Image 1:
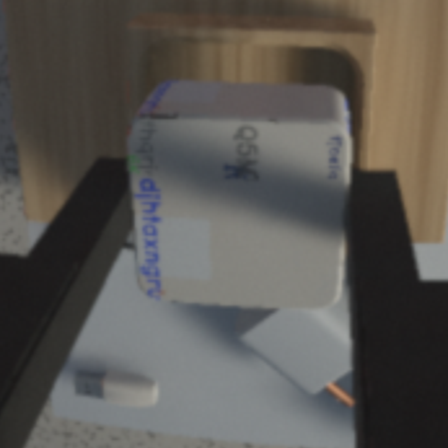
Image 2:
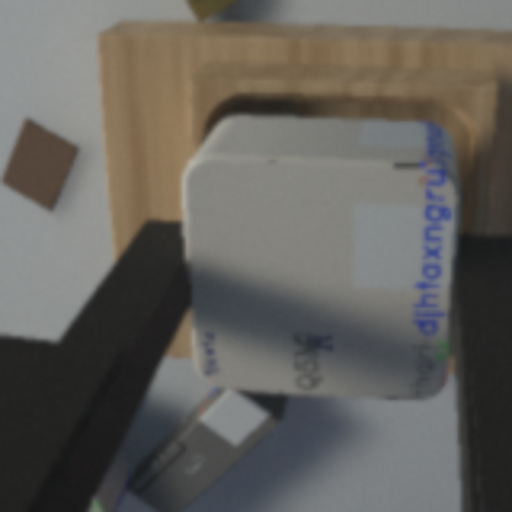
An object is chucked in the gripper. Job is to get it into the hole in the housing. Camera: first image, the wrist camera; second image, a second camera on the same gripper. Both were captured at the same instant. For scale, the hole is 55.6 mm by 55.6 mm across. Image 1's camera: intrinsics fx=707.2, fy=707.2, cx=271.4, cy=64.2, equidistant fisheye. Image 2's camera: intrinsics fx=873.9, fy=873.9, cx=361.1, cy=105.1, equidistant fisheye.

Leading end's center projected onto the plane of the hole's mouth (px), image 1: (251, 158)
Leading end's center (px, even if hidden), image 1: (247, 172)
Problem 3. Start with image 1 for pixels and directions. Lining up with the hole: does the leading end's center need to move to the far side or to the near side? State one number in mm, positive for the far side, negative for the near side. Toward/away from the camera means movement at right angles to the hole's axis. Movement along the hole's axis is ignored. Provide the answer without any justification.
-2.9
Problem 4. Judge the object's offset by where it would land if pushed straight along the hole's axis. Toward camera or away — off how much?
2.9 mm away from the camera.
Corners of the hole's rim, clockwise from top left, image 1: (142, 43), (358, 49), (346, 242), (151, 232)
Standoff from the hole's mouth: 9.2 mm
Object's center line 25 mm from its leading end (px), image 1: (237, 219)
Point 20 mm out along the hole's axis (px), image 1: (240, 179)
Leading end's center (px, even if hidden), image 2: (331, 231)
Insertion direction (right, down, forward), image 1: [0.07, -0.27, 0.96]
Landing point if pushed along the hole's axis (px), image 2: (336, 213)
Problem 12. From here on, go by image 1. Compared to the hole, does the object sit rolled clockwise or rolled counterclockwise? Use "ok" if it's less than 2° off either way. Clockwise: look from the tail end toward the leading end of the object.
ok
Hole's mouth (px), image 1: (248, 147)
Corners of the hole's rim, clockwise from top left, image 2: (209, 99), (475, 108), (460, 342), (220, 329)
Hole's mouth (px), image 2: (339, 227)
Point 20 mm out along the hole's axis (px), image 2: (330, 268)
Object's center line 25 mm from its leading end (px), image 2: (318, 287)
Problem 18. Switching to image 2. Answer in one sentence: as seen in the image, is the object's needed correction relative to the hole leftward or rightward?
Its needed correction is rightward.
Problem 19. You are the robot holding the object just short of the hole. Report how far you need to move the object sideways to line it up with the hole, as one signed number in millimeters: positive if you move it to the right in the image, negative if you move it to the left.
+1.4 mm
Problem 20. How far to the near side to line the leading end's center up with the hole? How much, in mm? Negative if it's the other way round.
-3.0
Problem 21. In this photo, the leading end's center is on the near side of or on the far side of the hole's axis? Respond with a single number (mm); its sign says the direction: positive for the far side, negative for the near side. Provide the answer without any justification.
-3.0
